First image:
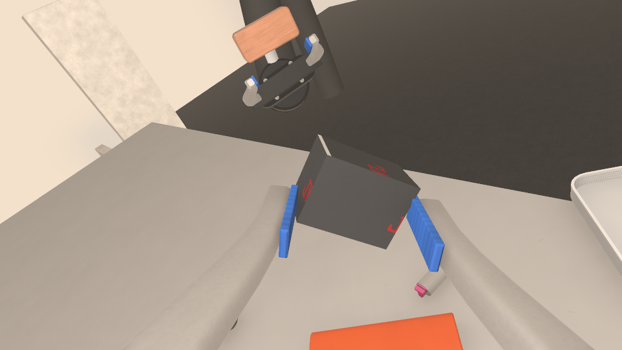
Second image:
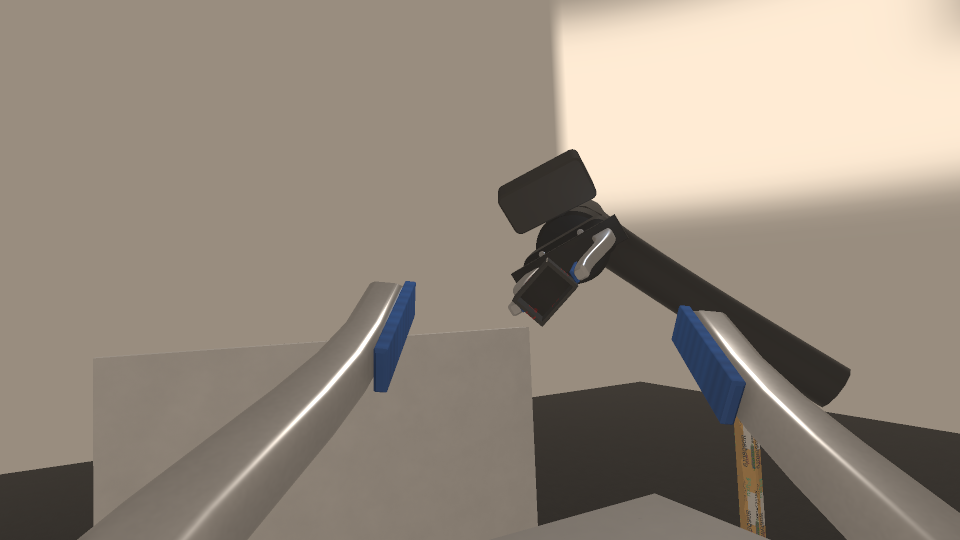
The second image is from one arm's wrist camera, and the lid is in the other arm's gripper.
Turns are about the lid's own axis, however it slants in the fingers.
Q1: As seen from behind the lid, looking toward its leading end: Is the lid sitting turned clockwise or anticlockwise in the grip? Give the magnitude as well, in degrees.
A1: 19° clockwise
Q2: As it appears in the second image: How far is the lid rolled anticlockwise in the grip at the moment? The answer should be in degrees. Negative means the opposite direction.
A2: 19
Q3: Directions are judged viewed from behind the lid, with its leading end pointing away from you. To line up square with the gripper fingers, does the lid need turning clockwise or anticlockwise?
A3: Anticlockwise
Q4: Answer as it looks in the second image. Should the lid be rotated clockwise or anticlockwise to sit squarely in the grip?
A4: Clockwise
